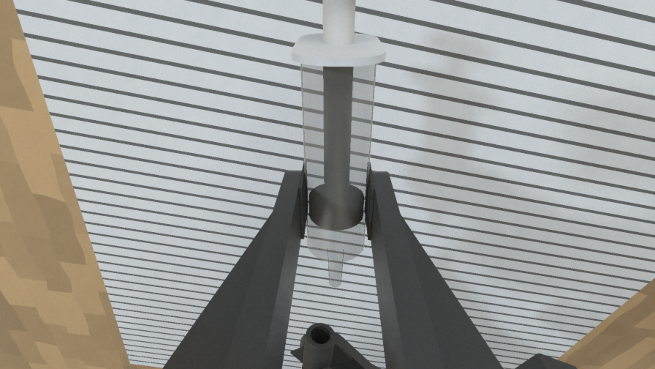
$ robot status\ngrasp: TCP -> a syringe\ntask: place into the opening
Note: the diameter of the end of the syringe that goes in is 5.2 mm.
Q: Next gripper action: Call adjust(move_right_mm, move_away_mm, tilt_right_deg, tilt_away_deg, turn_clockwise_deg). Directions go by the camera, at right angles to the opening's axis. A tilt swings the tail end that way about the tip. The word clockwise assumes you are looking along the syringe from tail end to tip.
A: adjust(-2.1, -13.7, 6, 0, 0)
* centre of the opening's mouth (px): (320, 335)
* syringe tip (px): (335, 282)
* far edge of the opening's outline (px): (322, 326)
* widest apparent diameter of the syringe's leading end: 12 px
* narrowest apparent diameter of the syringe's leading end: 9 px
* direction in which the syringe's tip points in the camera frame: [0.00, 0.86, 0.50]
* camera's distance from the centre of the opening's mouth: 11.9 cm
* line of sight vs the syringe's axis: 44°
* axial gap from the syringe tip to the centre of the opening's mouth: 9 mm
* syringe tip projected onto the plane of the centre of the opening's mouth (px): (332, 301)
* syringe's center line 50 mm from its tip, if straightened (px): (357, 146)
